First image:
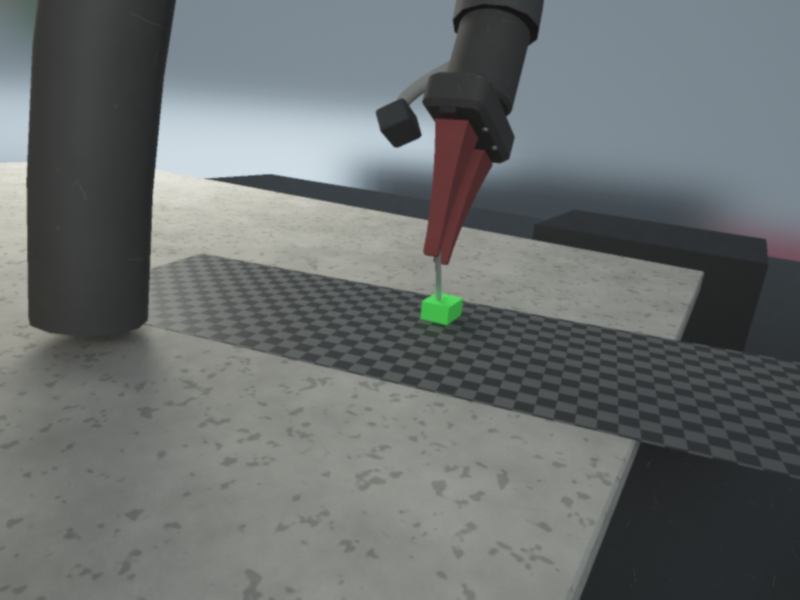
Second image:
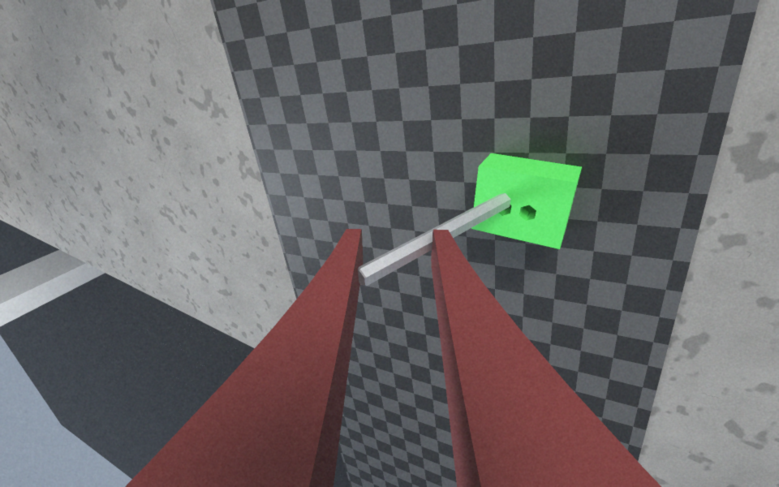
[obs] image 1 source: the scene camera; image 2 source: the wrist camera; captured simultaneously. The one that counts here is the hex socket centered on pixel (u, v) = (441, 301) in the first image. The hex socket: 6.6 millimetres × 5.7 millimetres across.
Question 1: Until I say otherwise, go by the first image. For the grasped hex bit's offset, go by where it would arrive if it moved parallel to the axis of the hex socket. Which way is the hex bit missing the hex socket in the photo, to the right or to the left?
It's missing it to the left.

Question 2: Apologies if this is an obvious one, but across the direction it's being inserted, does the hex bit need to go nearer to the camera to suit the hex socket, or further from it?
nearer

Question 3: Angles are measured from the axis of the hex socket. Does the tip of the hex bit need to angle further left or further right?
Further left

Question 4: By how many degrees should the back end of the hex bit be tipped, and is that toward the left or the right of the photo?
5°, toward the right.

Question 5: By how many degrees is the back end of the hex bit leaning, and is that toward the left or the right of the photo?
5°, toward the left.

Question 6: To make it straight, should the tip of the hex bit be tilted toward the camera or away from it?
The tip should be tilted 22° toward the camera.

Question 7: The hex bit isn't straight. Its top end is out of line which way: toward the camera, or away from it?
toward
